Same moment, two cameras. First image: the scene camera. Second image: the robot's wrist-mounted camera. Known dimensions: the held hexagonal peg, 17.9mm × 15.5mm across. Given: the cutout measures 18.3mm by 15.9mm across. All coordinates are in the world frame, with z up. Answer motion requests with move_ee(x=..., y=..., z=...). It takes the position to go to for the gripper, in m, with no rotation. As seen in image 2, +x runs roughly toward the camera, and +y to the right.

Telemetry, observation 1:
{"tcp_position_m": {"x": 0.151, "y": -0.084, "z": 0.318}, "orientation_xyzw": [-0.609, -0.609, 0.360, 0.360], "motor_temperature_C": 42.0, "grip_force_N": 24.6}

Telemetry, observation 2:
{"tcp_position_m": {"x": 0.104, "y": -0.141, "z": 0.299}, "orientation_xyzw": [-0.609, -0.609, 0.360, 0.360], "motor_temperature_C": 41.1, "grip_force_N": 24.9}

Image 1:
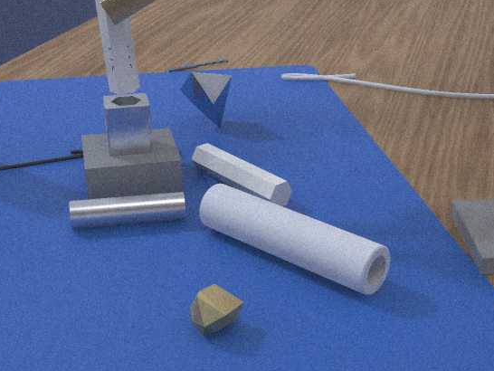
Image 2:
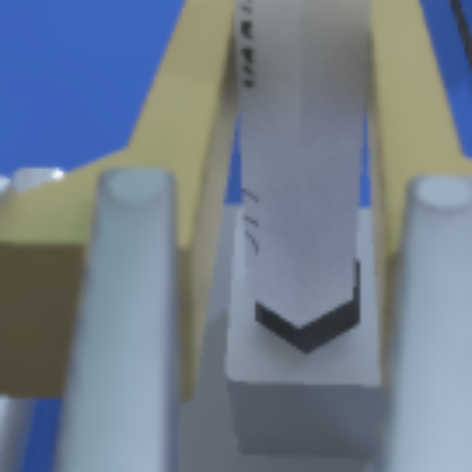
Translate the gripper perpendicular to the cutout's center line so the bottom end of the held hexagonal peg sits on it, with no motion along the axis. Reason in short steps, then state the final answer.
Now at {"x": 0.104, "y": -0.141, "z": 0.299}
Move by {"x": 0.000, "y": 0.001, "z": 0.000}
x: 0.104 + 0.000 = 0.104
y: -0.141 + 0.001 = -0.140
z: 0.299 + 0.000 = 0.299
So: move_ee(x=0.104, y=-0.140, z=0.299)
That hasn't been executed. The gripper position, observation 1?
{"x": 0.151, "y": -0.084, "z": 0.318}
